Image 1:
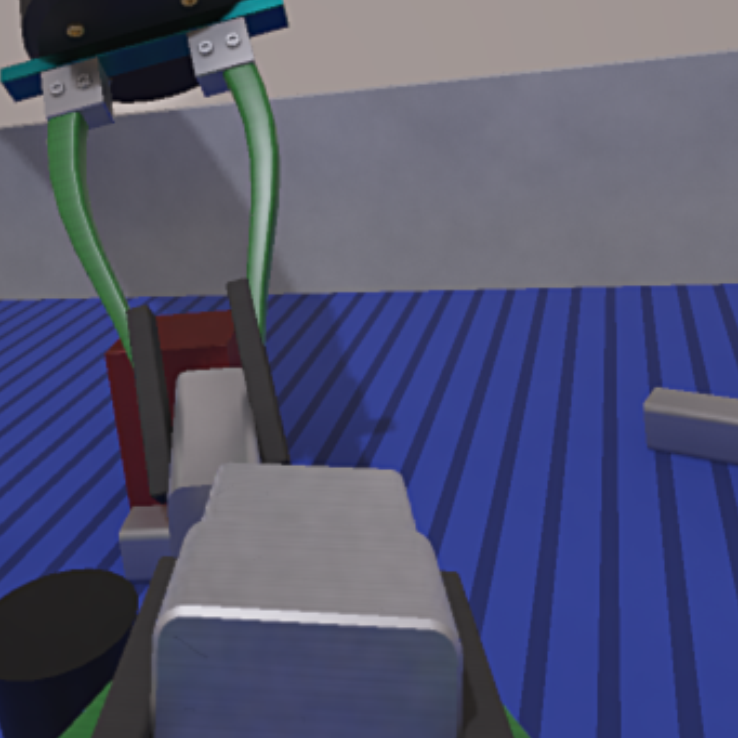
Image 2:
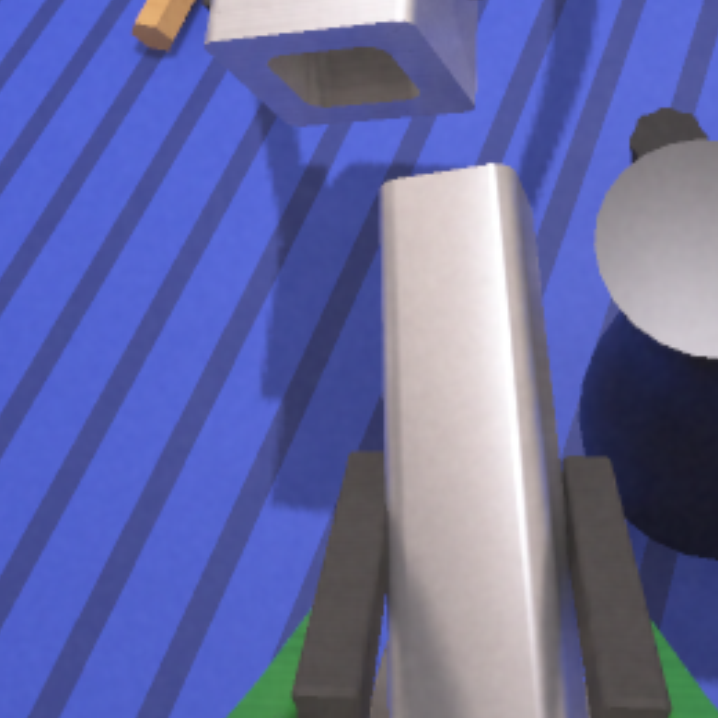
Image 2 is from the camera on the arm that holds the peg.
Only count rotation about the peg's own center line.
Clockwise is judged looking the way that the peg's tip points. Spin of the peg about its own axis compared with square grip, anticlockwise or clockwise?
Anticlockwise
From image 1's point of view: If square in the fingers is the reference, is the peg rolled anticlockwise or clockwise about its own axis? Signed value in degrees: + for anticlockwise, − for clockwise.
-12
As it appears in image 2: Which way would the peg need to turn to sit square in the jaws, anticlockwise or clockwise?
Clockwise
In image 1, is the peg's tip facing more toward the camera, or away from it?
Toward
